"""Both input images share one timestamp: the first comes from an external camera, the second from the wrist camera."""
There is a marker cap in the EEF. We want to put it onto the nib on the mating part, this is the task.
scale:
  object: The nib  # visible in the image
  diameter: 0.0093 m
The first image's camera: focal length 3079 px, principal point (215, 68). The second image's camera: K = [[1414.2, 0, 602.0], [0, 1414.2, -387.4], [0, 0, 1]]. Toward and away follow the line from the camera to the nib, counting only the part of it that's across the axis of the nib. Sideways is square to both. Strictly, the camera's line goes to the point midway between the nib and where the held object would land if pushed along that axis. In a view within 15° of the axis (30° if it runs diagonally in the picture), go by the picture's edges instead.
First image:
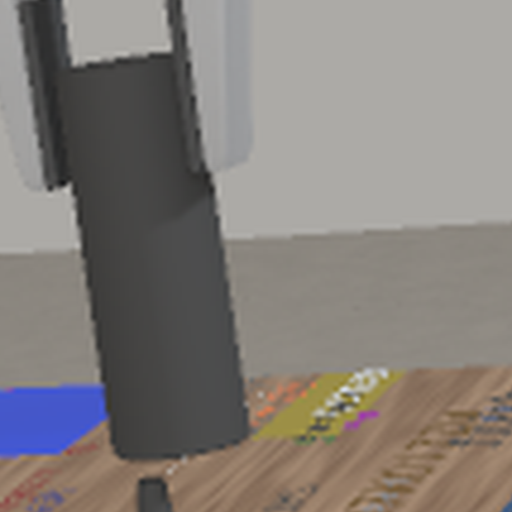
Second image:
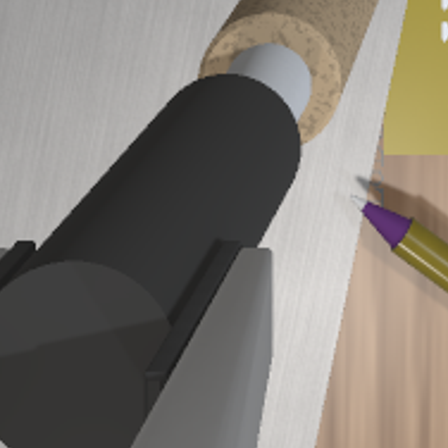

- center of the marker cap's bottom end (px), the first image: (182, 444)
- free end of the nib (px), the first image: (150, 480)
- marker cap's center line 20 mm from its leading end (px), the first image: (151, 238)
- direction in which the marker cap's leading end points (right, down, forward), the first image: [0.15, 0.99, 0.08]
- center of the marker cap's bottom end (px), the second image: (227, 146)
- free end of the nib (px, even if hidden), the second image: (213, 189)
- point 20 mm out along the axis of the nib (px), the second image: (149, 309)
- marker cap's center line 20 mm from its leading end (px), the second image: (157, 246)
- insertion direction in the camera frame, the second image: [-0.03, -0.06, 1.00]
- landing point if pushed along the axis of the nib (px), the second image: (232, 137)
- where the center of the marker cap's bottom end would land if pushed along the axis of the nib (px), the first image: (185, 464)
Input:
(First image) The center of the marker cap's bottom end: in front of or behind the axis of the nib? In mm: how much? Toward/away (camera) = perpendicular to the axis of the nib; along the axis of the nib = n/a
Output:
3.8 mm behind
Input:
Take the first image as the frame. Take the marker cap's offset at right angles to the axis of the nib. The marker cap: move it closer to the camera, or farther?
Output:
Closer
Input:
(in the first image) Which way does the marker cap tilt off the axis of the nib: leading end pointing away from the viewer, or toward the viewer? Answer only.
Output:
toward
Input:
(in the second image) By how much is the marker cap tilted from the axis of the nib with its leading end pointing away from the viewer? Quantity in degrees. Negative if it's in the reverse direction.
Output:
2.1
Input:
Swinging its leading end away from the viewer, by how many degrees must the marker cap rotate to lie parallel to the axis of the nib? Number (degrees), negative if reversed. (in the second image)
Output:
-2.1
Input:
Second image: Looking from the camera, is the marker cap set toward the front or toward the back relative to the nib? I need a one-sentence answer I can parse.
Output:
It is set toward the front.
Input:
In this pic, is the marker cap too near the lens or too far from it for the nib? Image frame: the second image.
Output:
Too near
